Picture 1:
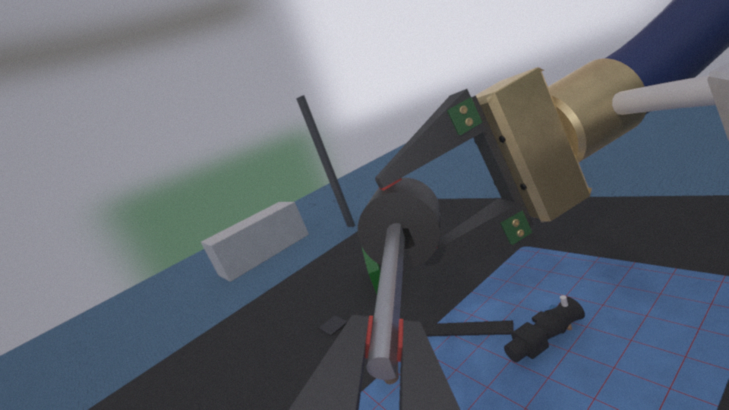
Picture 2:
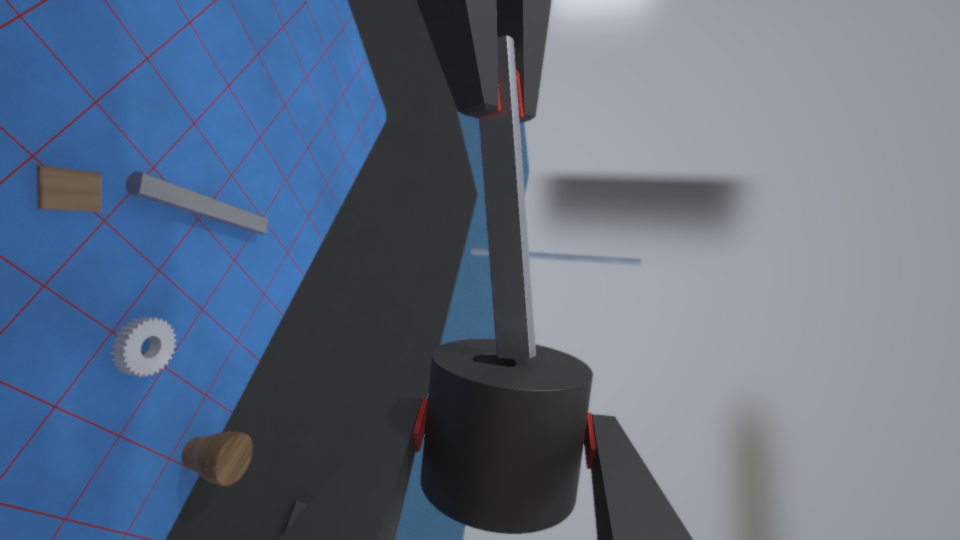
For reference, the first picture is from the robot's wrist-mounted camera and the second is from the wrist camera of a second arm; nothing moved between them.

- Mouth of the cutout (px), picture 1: x=405, y=238
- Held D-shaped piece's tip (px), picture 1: x=397, y=232
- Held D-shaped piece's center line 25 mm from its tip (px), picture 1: x=394, y=256
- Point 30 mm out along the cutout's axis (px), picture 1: x=399, y=261
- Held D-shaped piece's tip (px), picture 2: x=516, y=355
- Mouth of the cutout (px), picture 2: x=494, y=360
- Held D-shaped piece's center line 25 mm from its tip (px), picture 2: x=510, y=275
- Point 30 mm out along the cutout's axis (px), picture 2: x=505, y=263
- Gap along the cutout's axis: 1.9 mm
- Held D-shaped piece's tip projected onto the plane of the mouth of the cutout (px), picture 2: x=515, y=361
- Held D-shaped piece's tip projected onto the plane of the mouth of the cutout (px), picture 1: x=397, y=230
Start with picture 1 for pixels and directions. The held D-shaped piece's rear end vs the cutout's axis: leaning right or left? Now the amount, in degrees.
5.9° right
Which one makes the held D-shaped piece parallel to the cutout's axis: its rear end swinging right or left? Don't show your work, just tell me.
Left
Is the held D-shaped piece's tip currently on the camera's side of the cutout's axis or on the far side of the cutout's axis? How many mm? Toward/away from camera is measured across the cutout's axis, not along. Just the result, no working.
3.6 mm to the camera's side
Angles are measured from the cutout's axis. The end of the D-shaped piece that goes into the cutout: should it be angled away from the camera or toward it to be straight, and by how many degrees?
Away from the camera, 8.9°
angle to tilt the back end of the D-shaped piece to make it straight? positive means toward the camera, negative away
+8.9°
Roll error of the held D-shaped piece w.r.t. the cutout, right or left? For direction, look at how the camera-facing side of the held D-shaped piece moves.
Right
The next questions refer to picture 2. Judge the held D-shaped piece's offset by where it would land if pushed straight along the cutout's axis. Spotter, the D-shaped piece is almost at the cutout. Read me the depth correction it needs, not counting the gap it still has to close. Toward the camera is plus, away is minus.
+1.9 mm
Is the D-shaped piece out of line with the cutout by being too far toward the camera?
No
